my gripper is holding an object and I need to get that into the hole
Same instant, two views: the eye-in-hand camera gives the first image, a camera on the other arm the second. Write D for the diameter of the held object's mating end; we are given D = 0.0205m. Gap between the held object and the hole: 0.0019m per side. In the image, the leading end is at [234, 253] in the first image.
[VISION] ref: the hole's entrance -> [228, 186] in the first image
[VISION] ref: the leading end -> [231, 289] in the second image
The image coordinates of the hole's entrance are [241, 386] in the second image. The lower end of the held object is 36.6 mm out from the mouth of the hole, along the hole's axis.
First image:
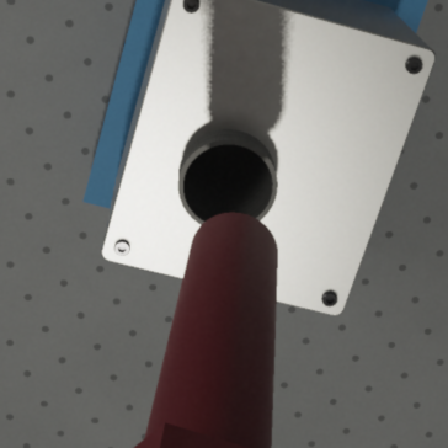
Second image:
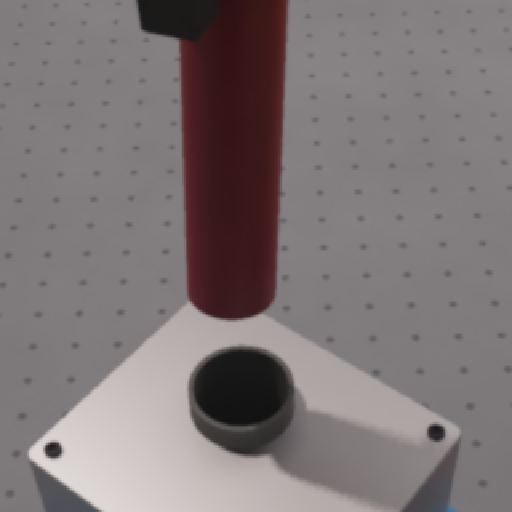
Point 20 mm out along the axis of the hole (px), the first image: [231, 218]
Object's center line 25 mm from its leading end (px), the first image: [226, 309]
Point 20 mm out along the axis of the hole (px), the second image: [238, 336]
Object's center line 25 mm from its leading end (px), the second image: [232, 203]
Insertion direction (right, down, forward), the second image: [0.03, 0.67, 0.74]
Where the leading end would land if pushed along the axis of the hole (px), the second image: [237, 385]
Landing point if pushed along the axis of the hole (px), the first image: [228, 189]
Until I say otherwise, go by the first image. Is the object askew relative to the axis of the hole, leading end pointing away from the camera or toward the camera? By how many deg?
1 degree away
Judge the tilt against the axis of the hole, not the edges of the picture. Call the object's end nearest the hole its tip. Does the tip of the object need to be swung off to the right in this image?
No.
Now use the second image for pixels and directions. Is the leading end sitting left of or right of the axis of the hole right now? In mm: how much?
0.8 mm left
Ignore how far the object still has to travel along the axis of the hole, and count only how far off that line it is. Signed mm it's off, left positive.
0.8 mm
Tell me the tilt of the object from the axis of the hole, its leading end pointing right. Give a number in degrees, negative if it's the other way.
-3
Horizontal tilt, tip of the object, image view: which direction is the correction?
Right
